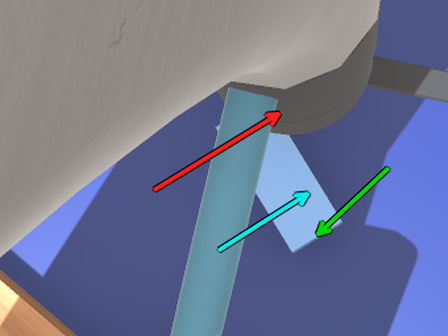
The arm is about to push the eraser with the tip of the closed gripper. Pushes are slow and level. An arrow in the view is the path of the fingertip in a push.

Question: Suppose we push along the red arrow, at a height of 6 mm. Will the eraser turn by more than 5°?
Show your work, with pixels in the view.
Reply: The push goes from [155, 189] to [278, 114].
In the view, it goes mostly right.
The center of mass is at [279, 176].
The push's line passes above the center of mass.
Pushing right, above the center of mass, turns it clockwise.
Answer: Yes.
